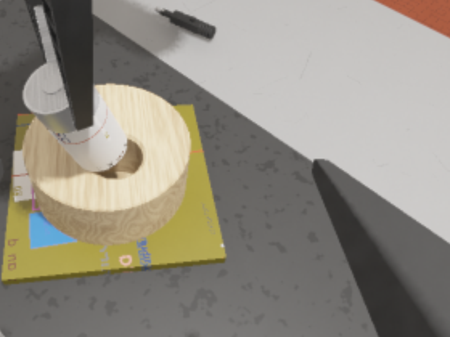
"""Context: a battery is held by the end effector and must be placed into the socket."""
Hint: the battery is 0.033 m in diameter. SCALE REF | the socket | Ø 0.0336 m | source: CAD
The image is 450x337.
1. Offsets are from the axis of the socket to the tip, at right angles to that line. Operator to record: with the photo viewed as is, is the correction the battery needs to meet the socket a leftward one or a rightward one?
Rightward
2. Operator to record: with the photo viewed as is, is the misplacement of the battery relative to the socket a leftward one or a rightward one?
Leftward
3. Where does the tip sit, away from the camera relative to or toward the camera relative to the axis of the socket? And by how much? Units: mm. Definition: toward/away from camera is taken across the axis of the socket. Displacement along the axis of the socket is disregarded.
Away, 2.5 mm
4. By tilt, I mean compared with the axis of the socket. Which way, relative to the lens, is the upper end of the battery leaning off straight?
Toward the lens
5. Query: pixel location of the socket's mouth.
(115, 155)
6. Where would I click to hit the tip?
(101, 147)
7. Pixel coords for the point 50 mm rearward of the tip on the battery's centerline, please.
(64, 98)
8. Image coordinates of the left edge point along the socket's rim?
(87, 157)
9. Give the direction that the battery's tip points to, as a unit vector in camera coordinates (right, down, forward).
[0.23, 0.45, 0.86]
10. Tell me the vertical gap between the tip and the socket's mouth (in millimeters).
5.3 mm
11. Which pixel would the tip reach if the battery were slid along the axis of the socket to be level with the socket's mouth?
(101, 153)
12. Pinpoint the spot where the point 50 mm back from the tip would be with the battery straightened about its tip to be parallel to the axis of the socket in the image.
(93, 84)
